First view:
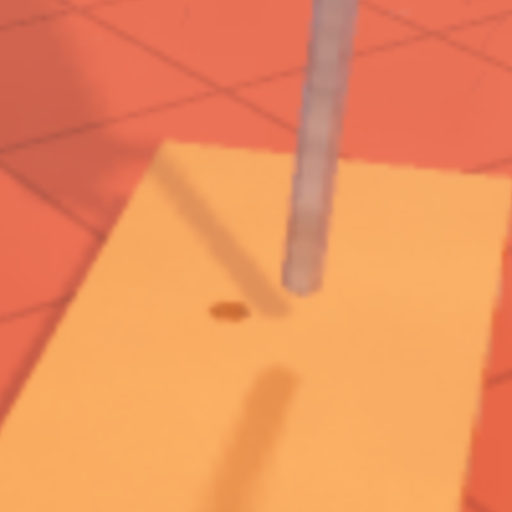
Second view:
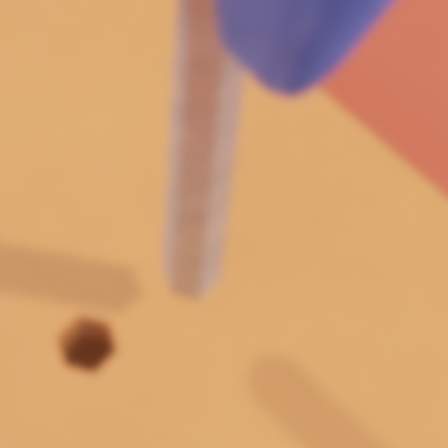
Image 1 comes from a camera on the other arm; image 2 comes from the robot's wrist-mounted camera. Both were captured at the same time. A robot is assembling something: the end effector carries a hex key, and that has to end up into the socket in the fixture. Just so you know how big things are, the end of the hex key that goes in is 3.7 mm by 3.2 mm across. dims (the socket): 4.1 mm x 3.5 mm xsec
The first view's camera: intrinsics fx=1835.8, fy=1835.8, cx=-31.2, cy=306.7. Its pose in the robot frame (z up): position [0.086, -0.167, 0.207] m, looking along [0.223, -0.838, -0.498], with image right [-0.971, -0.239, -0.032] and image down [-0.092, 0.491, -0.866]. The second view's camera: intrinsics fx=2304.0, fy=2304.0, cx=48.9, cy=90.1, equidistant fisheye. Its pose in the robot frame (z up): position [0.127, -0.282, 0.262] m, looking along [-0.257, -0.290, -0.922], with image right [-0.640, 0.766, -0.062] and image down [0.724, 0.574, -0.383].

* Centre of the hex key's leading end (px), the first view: [300, 288]
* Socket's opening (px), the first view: [229, 311]
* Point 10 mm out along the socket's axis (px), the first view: [233, 213]
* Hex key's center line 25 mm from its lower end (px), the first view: [333, 22]
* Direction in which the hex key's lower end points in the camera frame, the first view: [-0.01, 0.86, 0.51]
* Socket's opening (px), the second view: [87, 344]
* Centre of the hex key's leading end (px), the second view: [191, 275]
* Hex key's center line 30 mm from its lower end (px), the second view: [209, 68]
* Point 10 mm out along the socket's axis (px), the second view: [79, 297]
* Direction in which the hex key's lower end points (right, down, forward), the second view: [0.03, 0.41, 0.91]
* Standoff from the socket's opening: 5 mm
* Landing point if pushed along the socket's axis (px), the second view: [191, 298]
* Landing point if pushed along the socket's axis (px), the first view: [297, 335]
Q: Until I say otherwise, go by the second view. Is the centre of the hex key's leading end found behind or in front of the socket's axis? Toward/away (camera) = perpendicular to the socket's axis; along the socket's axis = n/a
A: Behind
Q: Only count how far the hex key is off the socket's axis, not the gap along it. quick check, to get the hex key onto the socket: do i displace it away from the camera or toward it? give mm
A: toward the camera, 2 mm
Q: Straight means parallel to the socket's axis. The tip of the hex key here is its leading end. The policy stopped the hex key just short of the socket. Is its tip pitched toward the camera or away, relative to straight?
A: Its tip is pitched toward the camera.
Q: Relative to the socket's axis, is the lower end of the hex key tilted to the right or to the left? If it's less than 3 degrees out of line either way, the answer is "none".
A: none
